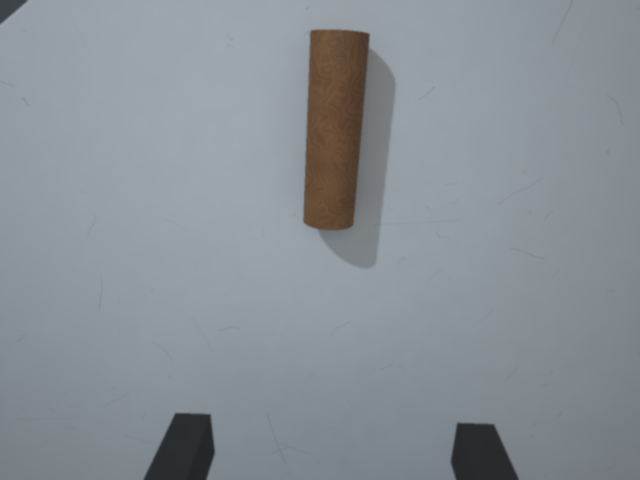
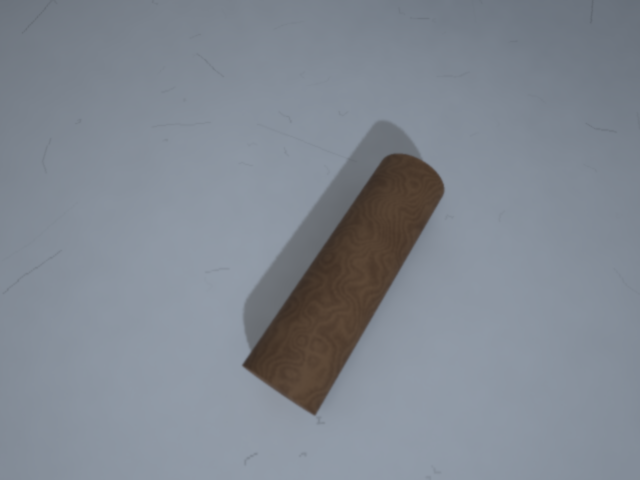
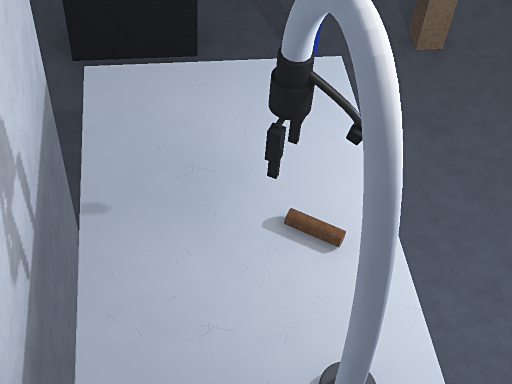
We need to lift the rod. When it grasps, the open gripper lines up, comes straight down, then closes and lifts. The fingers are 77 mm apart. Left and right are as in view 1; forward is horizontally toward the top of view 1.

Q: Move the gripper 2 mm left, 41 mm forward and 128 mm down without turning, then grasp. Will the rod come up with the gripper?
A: No.

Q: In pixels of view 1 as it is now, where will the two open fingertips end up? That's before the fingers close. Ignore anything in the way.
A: (265, 199) and (399, 202)

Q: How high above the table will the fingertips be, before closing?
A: 37 mm
